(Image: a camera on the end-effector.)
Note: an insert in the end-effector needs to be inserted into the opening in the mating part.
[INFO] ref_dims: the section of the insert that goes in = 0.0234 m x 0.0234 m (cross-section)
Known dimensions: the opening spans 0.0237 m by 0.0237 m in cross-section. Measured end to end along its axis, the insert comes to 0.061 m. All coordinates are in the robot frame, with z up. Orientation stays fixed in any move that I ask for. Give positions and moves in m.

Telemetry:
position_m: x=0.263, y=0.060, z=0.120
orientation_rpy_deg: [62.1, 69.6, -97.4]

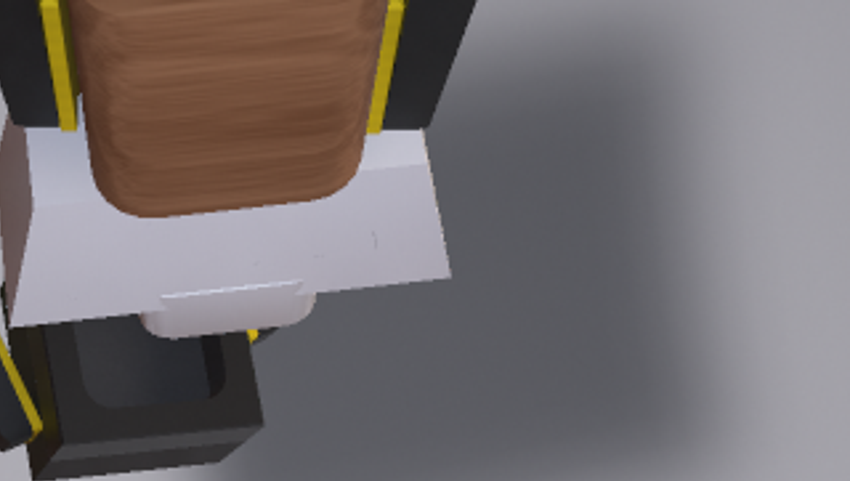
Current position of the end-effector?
x=0.263, y=0.060, z=0.120
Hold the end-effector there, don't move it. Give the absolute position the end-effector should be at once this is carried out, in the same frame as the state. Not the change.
x=0.263, y=0.060, z=0.120
